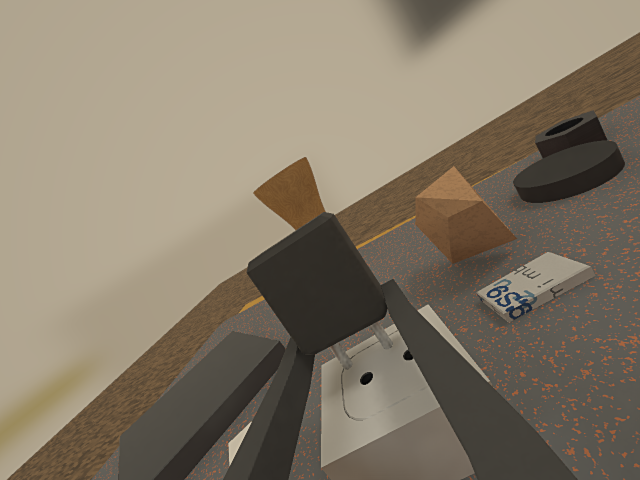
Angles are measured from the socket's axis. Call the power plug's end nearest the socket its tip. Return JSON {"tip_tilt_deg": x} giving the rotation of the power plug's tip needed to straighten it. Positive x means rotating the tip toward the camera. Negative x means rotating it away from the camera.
{"tip_tilt_deg": -5}
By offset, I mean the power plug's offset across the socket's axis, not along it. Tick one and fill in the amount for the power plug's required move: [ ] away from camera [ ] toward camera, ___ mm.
Toward camera, 10 mm
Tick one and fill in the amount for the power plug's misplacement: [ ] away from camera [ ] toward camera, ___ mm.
Away from camera, 10 mm
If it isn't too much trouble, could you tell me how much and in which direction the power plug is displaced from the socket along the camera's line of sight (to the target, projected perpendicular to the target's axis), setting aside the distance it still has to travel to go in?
10 mm away from the camera
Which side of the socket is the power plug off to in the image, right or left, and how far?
Left, 4 mm
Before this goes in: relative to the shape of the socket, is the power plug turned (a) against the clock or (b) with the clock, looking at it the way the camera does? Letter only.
b
